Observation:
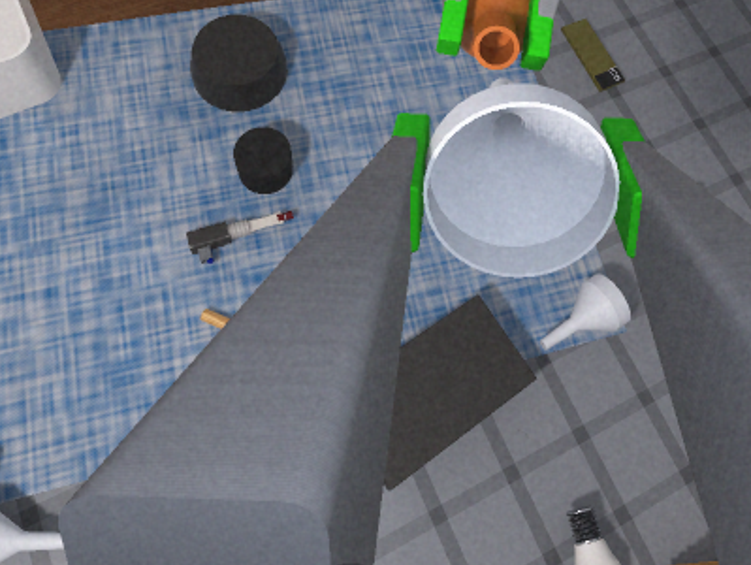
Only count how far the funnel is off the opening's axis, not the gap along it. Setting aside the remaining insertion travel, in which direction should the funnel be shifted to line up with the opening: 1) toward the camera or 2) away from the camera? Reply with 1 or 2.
1

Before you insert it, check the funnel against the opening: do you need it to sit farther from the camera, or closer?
Closer
